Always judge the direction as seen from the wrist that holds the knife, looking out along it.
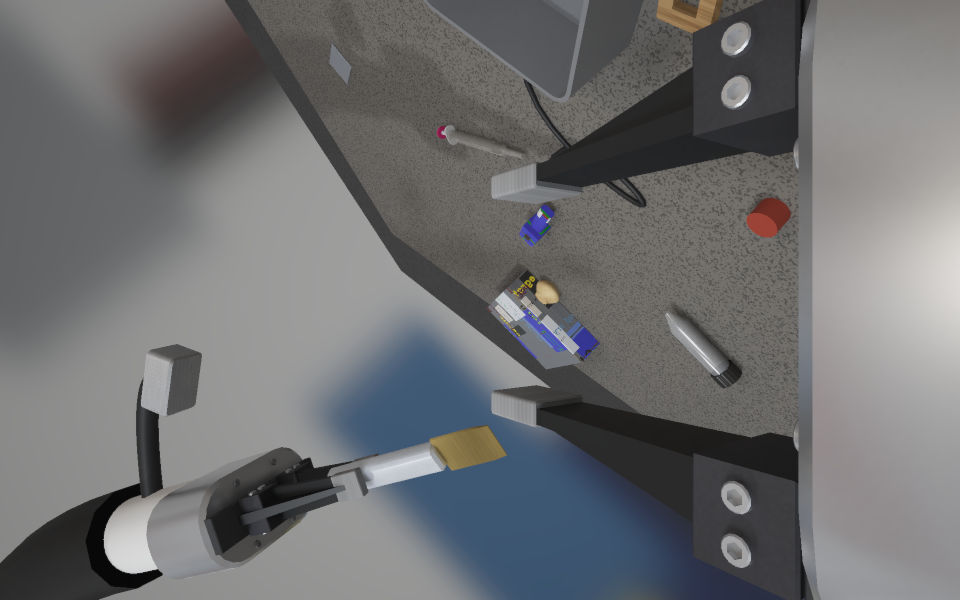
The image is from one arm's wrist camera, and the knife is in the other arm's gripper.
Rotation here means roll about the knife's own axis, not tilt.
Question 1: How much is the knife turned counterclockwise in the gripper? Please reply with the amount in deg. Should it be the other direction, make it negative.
-29
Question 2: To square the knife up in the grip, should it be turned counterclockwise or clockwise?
counterclockwise
